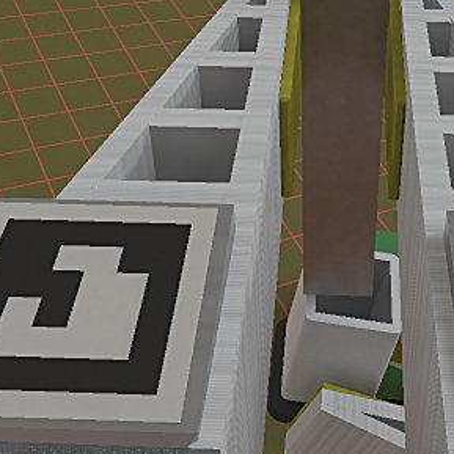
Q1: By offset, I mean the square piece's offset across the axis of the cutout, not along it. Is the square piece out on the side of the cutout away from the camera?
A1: Yes

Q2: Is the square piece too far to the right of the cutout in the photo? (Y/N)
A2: N

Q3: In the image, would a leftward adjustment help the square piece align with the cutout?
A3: No

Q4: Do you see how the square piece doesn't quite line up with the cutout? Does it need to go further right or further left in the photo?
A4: It needs to go further right.

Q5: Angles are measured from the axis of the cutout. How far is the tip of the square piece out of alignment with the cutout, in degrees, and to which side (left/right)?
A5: 11 degrees, right

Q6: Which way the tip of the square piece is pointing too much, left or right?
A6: It points too much to the right.
